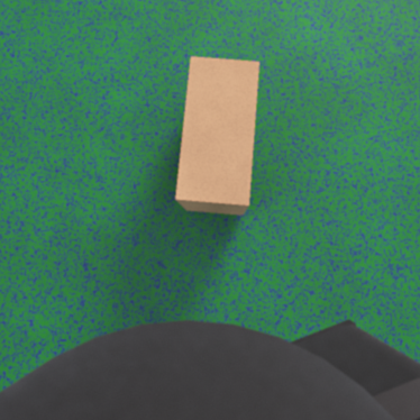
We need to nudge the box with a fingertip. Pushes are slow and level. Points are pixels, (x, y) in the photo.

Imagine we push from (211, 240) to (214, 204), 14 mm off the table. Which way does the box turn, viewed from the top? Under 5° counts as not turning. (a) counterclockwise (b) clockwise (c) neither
c

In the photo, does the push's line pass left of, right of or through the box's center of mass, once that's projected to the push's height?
Through it

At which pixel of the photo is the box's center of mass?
(219, 143)

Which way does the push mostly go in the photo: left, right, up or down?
up
